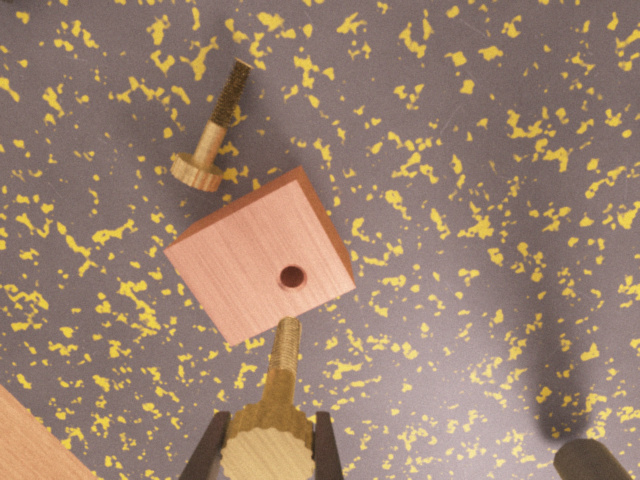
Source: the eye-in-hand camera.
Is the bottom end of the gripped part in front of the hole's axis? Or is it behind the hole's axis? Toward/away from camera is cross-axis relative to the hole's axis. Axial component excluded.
behind

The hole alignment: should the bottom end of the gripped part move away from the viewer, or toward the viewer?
toward

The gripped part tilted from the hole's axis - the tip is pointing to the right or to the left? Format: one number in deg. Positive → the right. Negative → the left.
1

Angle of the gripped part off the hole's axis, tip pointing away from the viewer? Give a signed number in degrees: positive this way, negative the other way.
-2
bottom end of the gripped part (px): [289, 325]
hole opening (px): [291, 278]
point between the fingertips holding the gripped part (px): [273, 419]
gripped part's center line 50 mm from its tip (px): [276, 404]
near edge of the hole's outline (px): [293, 267]
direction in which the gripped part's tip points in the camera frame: [0.02, -0.36, 0.93]
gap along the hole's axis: 31.7 mm
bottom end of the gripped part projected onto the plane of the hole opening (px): [293, 295]
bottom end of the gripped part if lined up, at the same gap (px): [286, 306]
